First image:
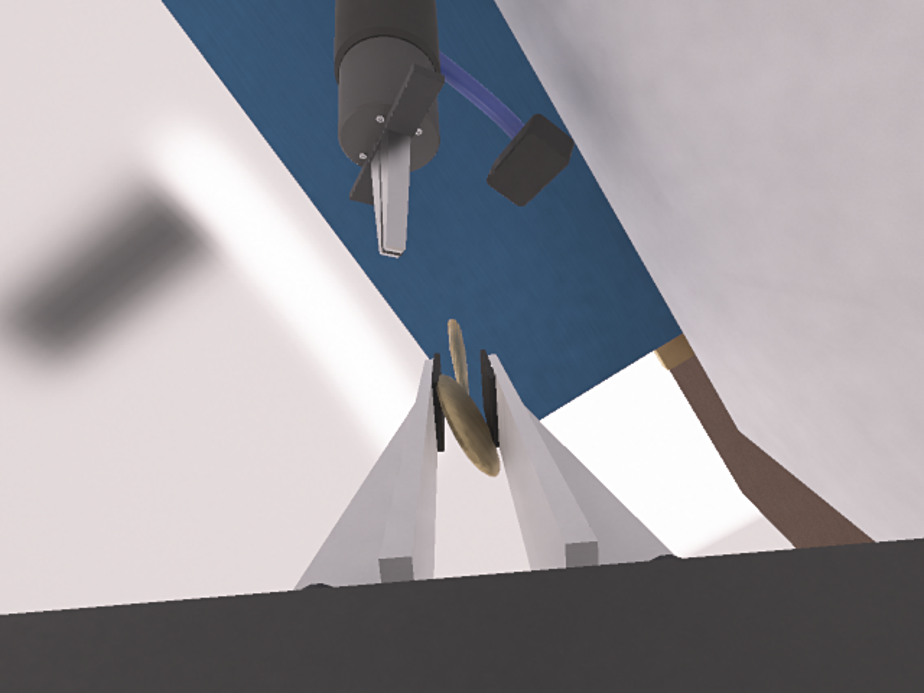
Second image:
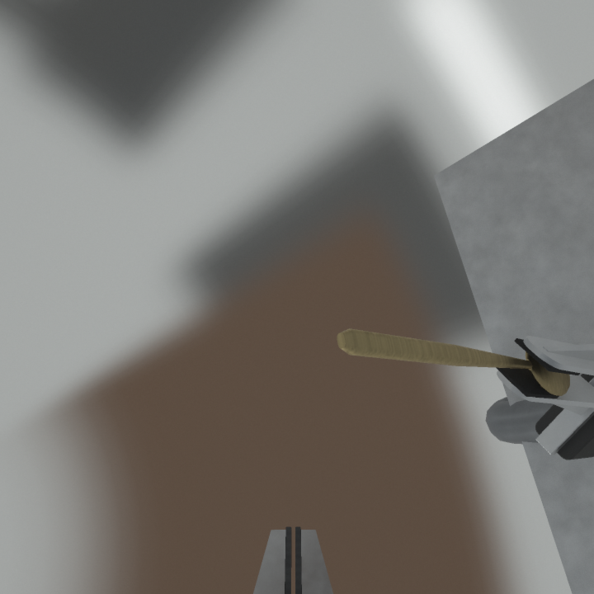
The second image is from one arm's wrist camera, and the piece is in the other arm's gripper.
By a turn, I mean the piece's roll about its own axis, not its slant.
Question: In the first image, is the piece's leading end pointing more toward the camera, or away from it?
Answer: away

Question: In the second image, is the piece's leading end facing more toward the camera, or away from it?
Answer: toward

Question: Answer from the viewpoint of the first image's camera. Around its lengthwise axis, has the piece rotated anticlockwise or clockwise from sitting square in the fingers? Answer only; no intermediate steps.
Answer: anticlockwise
